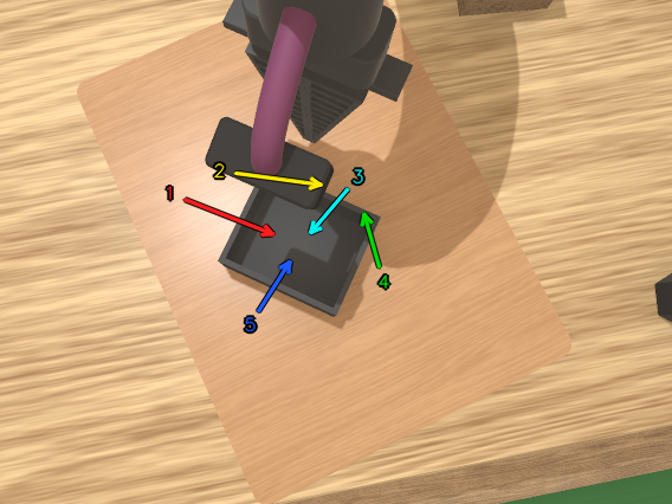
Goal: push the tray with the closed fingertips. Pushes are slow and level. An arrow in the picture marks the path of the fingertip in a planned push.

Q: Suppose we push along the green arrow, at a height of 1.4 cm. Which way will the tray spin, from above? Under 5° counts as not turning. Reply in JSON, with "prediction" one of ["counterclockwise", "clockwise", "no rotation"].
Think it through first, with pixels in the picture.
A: The push goes from (379, 266) to (364, 214).
In the picture, it goes mostly up.
The center of mass is at (300, 243).
The push's line passes right of the center of mass.
Pushing up, right of the center of mass, turns it counterclockwise.
Answer: {"prediction": "counterclockwise"}
